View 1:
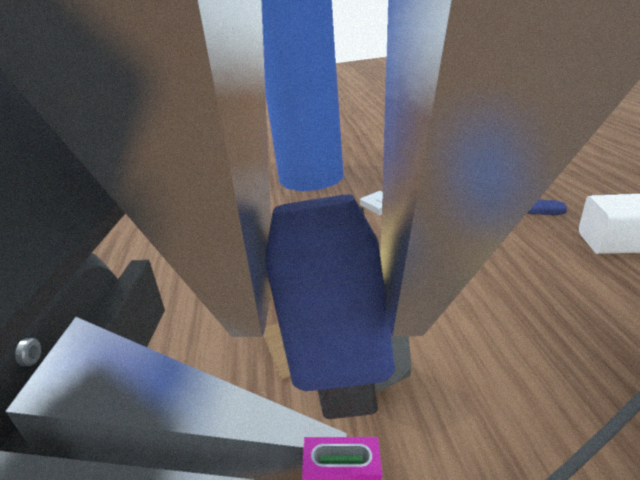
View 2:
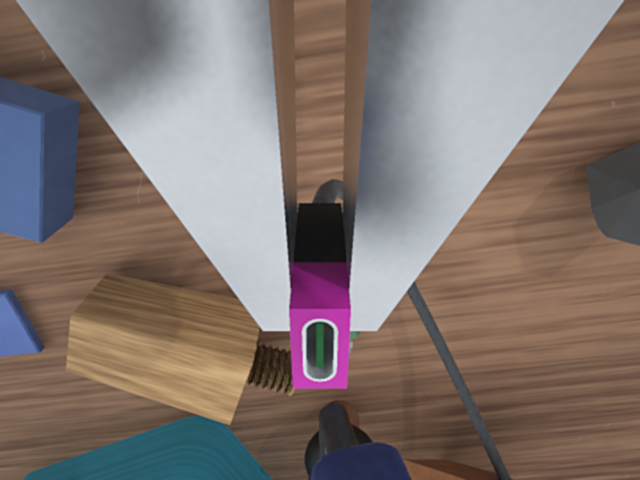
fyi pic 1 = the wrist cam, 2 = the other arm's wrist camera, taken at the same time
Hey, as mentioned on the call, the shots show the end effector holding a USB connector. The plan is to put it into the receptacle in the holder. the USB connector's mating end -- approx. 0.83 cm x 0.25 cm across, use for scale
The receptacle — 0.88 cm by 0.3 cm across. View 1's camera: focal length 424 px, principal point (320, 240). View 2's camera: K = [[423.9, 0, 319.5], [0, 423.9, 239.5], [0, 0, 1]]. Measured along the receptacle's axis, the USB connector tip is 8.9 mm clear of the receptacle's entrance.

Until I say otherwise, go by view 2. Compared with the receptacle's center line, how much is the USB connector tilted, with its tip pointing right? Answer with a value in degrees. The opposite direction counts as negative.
-12
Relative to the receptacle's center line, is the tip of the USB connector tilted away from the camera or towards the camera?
Away
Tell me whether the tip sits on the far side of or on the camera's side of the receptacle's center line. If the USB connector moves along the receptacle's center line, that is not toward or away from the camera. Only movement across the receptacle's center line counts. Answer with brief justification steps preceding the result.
View 2: tip at (332, 435), receptacle at (320, 351)
View 1: tip at (350, 412), receptacle at (341, 455)
Let g be the gap along the axis, d the offset away from view 2's camera, and s the offset to the right in view 2
s ≈ 1.1 mm
In view 2 it looks 7.4 mm out along the axis: 0.73 g + 0.68 d - 0.01 s = 7.4
In view 1 it looks 1.2 mm across the axis (right is positive): 1.0 d - 0.07 s = 1.2
Solving: g = 9.0 mm, d = 1.3 mm
So: Far side
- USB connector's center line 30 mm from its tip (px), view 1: (316, 219)
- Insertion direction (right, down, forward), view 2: [0.00, -0.54, 0.84]
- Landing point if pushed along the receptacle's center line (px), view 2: (330, 359)
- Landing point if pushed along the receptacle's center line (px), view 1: (349, 448)
